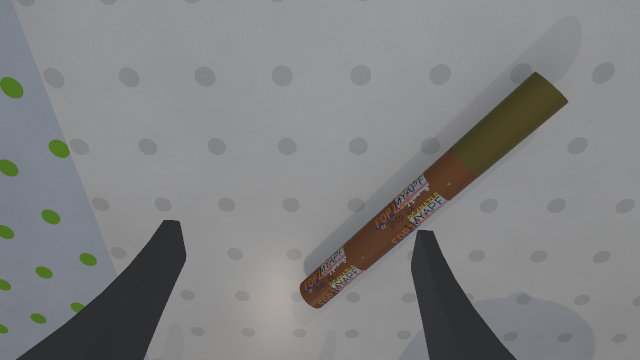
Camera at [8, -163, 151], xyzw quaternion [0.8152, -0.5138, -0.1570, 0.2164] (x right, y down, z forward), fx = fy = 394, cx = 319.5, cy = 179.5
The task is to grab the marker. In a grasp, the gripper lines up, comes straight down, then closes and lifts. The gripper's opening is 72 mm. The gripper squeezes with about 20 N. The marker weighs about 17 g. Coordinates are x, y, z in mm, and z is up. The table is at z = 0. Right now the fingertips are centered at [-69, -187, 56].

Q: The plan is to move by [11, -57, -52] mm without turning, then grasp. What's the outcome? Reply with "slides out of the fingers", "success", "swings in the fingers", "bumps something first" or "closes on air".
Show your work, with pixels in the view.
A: Open fingertips: [354, 192] and [518, 198]
Their height above the table: 4 mm
Way in: clear.
The fingers overlap it by 12 mm from their tips.
Width at the pads: 30 mm
Once gripped, the pads press on it head-on.
Weight: about 17 g
Center of mass: [411, 207], 6 mm horizontally from the middle of where it's gripped
The pads can hold that.
Answer: success
